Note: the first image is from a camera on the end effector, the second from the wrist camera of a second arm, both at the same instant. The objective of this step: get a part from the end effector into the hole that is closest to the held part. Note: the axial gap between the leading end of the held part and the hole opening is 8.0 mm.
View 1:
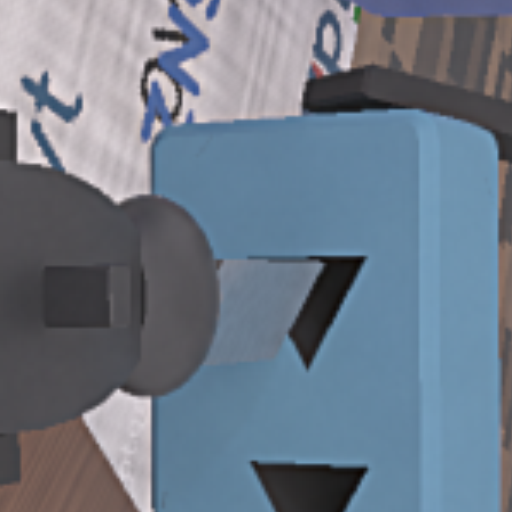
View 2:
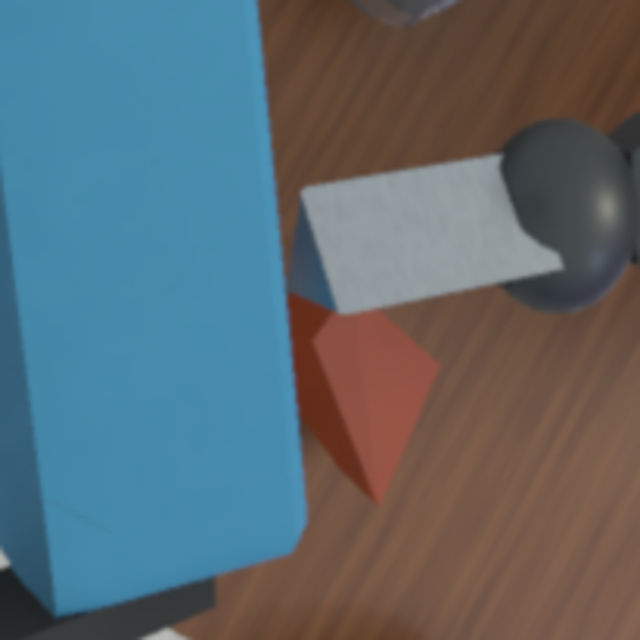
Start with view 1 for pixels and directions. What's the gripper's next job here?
It's lined up and straight, so push it straight in.
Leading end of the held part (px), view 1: [275, 295]
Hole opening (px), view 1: [306, 295]
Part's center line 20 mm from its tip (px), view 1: [185, 295]
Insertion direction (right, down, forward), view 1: [0.49, -0.01, 0.87]
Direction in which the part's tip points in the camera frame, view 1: [0.49, -0.01, 0.87]
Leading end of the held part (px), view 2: [307, 264]
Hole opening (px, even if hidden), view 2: [225, 280]
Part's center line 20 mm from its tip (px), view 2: [496, 228]
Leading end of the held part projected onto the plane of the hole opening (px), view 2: [225, 280]
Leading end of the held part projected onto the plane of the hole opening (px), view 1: [306, 295]

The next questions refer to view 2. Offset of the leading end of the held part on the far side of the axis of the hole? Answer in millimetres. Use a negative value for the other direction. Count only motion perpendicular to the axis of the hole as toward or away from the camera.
0
